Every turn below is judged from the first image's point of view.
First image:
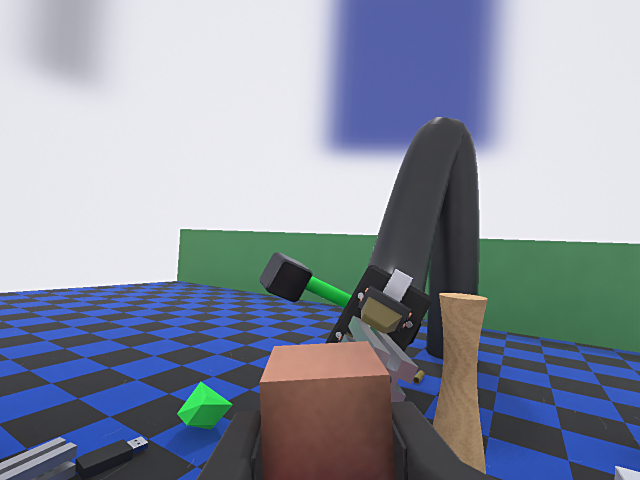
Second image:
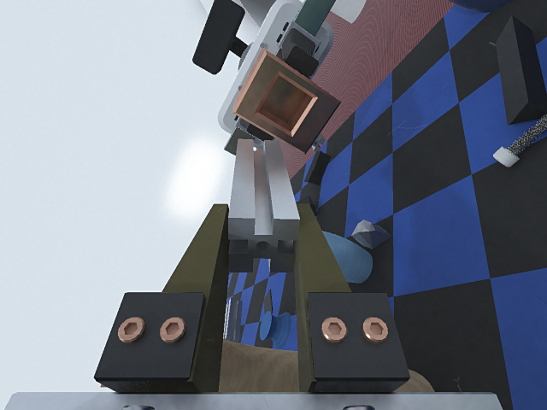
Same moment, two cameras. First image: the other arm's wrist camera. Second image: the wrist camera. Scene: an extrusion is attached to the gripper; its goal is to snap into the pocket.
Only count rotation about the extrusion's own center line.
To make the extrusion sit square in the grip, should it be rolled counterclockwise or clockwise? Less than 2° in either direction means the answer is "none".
Clockwise
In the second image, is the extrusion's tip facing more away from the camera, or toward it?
Away
